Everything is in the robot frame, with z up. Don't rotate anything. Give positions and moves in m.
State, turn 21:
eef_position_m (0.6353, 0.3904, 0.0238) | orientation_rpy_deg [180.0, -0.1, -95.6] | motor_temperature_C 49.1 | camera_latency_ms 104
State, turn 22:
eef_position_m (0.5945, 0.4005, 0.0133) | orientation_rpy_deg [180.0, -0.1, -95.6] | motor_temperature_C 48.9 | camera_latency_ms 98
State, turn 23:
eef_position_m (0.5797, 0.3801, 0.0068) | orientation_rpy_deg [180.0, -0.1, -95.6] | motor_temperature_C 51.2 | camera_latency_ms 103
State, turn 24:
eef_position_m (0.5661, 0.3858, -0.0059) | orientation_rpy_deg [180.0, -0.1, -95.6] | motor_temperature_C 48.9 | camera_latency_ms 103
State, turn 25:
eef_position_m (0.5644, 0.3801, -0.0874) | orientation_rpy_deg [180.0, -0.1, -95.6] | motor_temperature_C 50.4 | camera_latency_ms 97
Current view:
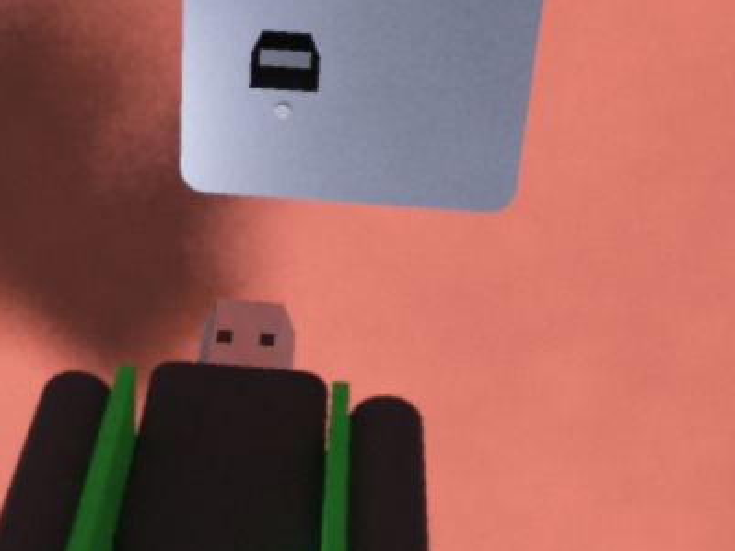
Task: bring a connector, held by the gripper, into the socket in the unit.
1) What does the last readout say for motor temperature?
50.4 C
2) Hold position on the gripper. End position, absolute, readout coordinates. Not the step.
(0.5644, 0.3801, -0.0874)
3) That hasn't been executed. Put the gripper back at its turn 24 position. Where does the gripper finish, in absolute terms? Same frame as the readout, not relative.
(0.5661, 0.3858, -0.0059)
